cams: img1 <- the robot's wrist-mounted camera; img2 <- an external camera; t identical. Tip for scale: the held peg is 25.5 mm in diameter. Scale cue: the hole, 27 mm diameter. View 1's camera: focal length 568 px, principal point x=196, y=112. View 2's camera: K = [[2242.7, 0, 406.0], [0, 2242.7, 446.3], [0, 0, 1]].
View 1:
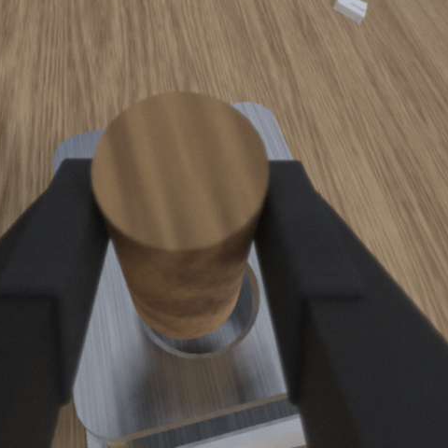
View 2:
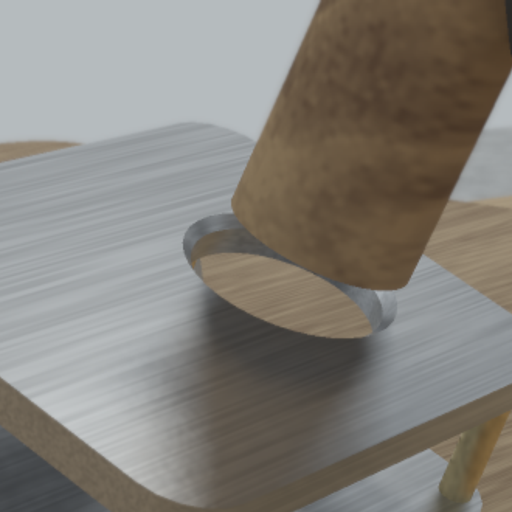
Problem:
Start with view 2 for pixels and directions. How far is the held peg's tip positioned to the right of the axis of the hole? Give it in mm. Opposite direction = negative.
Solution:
2.1
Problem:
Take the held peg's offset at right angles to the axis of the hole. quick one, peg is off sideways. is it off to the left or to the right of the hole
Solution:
to the right
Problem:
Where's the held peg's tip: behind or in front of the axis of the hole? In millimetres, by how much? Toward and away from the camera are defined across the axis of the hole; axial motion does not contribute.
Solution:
in front, 2.0 mm
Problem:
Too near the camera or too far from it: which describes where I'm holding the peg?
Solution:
Too near the camera.
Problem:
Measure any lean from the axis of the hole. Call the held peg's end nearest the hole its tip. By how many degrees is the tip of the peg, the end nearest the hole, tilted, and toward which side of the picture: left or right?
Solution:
4° to the left
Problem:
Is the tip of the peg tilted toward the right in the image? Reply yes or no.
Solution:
no
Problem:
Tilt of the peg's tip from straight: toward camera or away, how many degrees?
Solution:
Toward, 7°
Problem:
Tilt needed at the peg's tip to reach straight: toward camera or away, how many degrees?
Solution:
Away, 7°
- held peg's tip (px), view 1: x=184, y=281
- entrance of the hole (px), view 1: x=197, y=294
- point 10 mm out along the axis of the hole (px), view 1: x=196, y=276
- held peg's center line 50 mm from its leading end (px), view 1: x=181, y=190
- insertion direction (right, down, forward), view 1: [0.02, 0.65, 0.76]
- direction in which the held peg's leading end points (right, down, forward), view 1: [-0.01, 0.54, 0.84]
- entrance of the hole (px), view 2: x=291, y=273
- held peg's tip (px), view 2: x=321, y=239
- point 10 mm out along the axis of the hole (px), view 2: x=315, y=209
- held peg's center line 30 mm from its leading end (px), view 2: x=417, y=33
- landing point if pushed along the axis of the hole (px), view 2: x=303, y=285
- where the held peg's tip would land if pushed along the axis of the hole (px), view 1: x=185, y=293
